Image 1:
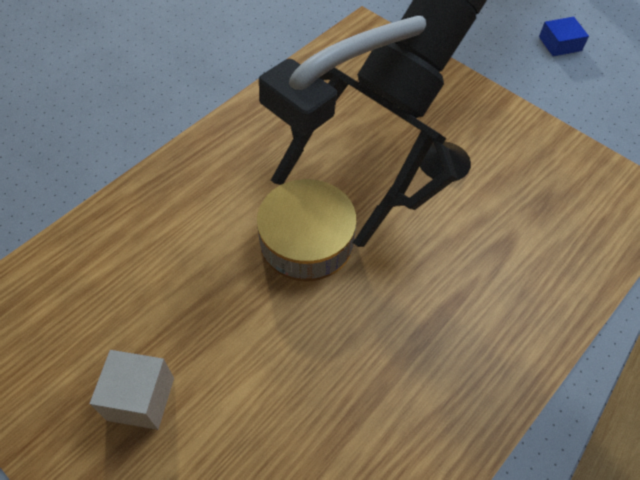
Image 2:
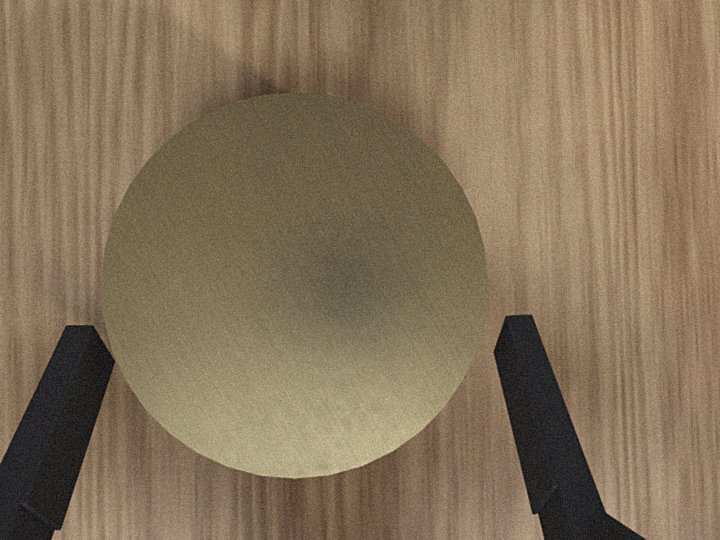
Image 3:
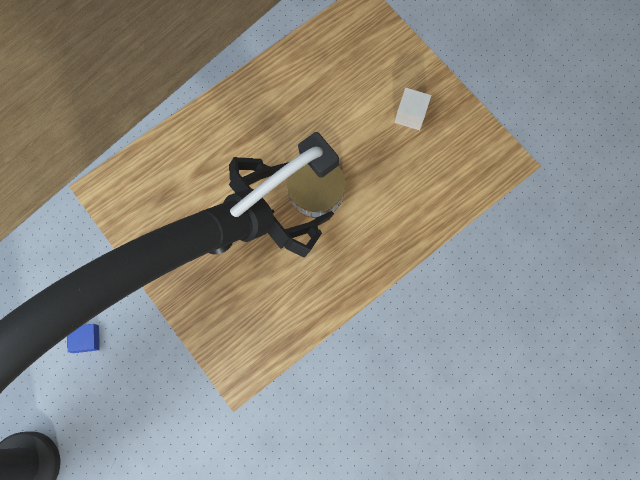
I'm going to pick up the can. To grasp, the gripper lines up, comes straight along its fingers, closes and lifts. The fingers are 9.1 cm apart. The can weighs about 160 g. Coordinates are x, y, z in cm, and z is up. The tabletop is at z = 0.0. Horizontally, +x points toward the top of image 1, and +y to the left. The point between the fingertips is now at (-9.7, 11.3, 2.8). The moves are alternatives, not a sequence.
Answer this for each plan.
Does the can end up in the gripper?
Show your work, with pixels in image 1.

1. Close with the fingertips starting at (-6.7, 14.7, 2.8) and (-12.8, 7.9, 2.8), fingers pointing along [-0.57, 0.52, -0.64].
Open fingertips: (278, 184) and (355, 242)
Their height above the table: 2.8 cm
Way in: clear.
The fingers overlap it by 1.9 cm from their tips.
Width at the pads: 8.2 cm
Once gripped, the pads press on it about 15° from head-on.
Weight: about 160 g
Center of mass: (306, 229)
The pads can hold that.
Answer: Yes.

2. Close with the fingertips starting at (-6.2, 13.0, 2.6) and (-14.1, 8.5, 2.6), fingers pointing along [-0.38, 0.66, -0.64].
Open fingertips: (297, 182) and (349, 256)
Their height above the table: 2.6 cm
Way in: clear.
The fingers overlap it by 2.2 cm from their tips.
Width at the pads: 8.1 cm
Once gripped, the pads press on it about 15° from head-on.
Weight: about 160 g
Center of mass: (306, 229)
The pads can hold that.
Answer: Yes.
